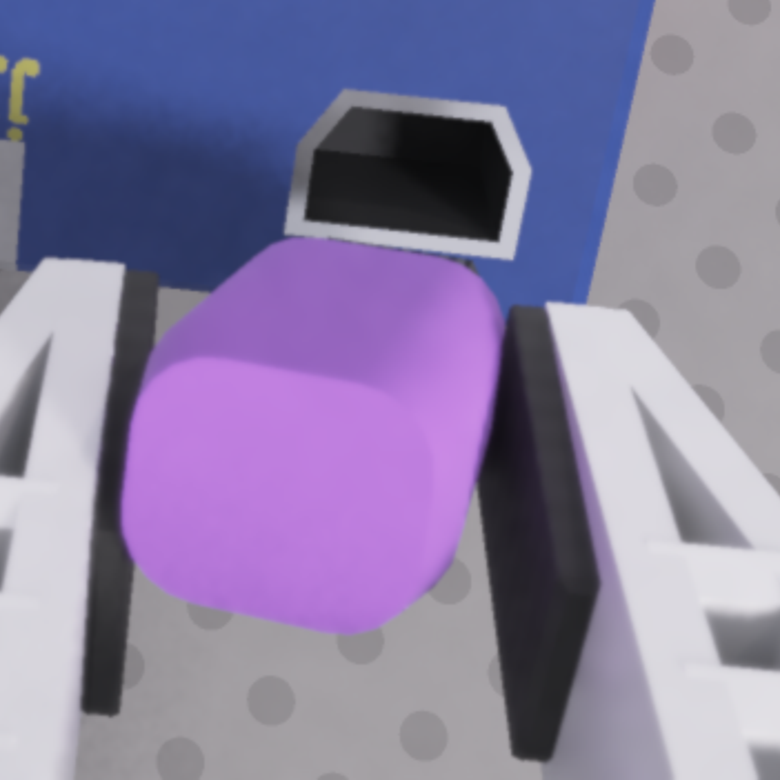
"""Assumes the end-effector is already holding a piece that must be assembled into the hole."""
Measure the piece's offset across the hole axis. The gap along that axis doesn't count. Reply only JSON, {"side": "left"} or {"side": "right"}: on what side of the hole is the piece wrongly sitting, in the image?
{"side": "left"}
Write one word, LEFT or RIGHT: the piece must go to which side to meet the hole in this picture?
RIGHT
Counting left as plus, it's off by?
2.8 mm
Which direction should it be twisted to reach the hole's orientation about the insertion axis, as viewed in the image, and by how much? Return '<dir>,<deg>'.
clockwise,1.6
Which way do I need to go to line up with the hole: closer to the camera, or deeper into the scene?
Closer to the camera.
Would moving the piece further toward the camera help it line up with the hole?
Yes
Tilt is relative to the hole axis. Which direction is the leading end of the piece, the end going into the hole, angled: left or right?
right
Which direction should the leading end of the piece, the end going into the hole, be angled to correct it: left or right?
left
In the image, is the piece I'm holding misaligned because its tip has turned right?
Yes
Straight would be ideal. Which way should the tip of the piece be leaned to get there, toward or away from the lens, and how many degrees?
Toward the lens, 19.3°
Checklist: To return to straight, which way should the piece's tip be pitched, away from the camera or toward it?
The tip should be pitched 19.3° toward the camera.
